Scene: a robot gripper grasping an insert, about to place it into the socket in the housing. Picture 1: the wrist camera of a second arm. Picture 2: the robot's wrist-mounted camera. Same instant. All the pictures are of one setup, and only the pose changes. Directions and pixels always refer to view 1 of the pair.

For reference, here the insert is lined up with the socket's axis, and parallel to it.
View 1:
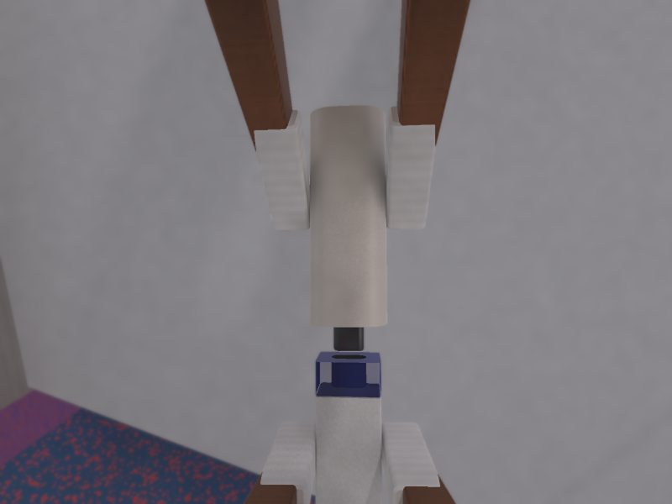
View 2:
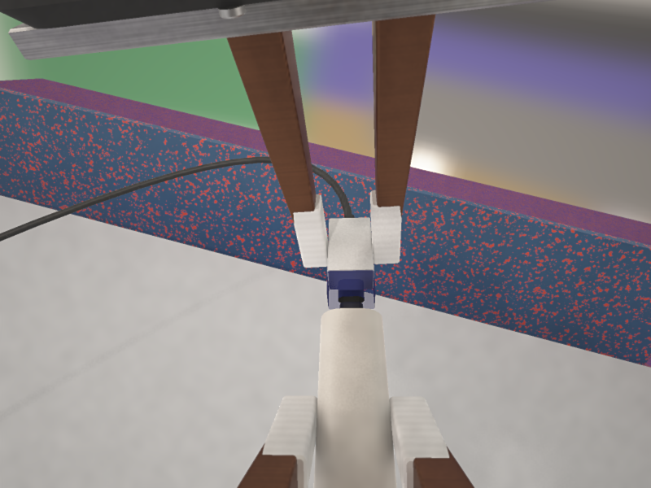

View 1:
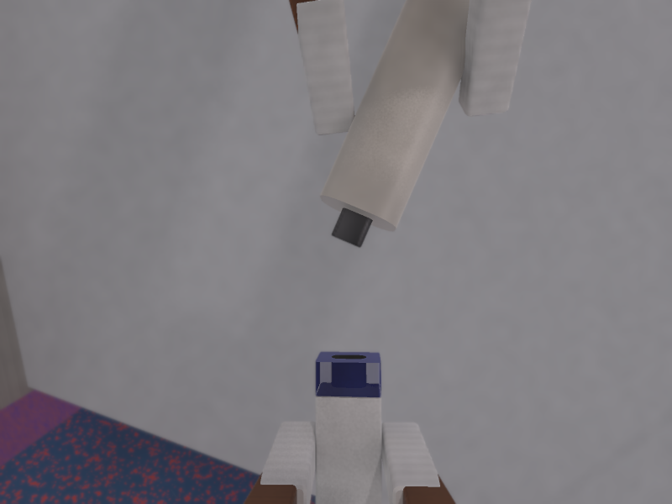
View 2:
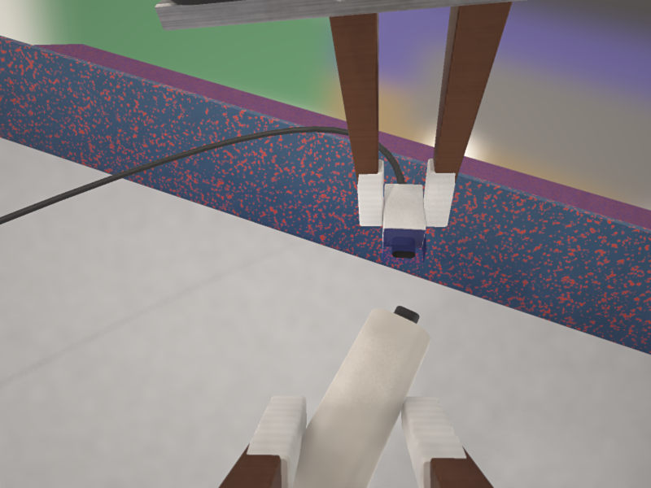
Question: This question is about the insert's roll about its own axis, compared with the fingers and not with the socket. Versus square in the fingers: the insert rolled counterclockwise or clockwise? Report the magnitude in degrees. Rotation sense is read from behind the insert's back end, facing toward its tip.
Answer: 1 degree counterclockwise
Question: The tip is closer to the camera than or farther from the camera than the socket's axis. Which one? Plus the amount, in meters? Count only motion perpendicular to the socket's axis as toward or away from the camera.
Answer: 0.007 m closer

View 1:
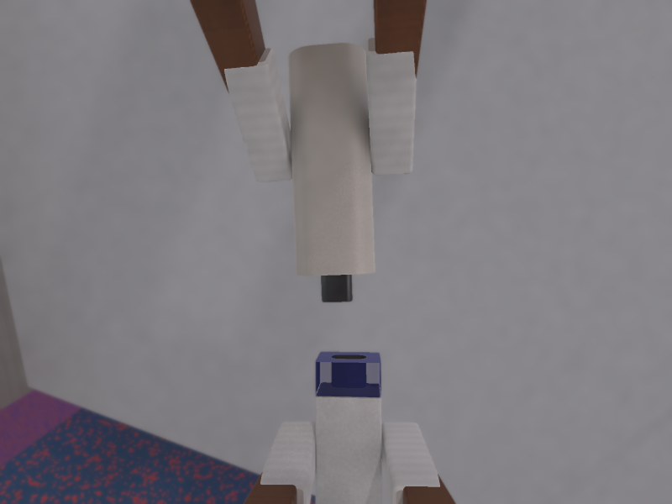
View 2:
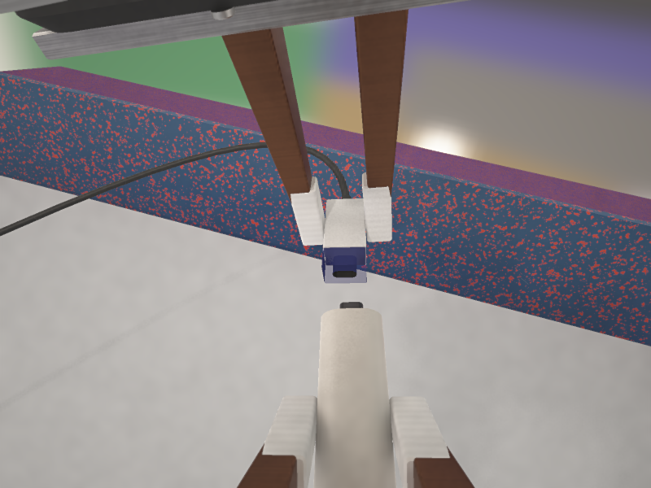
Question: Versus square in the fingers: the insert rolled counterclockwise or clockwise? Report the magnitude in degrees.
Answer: 2 degrees counterclockwise
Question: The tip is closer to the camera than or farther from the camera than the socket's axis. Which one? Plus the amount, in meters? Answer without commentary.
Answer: 0.003 m closer
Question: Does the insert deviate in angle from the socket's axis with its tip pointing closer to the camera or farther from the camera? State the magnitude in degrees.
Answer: 2 degrees farther

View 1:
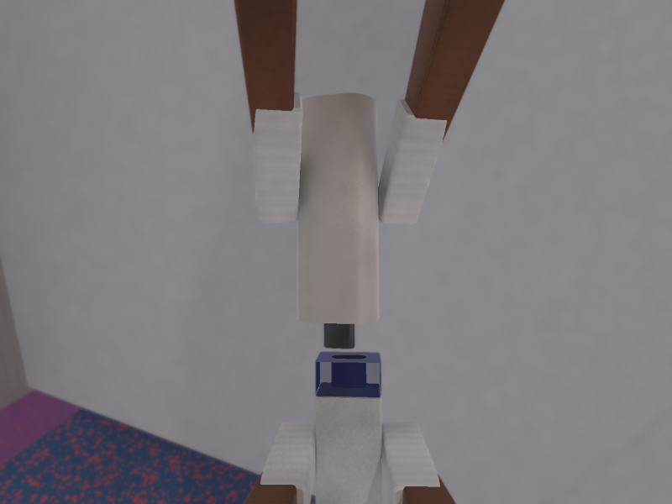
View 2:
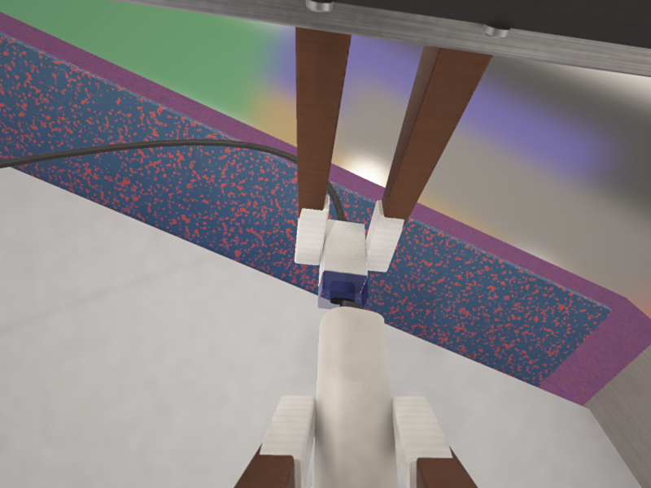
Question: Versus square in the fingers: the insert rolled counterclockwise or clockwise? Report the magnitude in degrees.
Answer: 21 degrees clockwise
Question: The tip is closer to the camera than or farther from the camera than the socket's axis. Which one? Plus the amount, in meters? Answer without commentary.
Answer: 0.003 m closer
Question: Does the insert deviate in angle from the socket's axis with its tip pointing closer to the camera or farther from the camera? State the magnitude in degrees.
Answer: 0 degrees
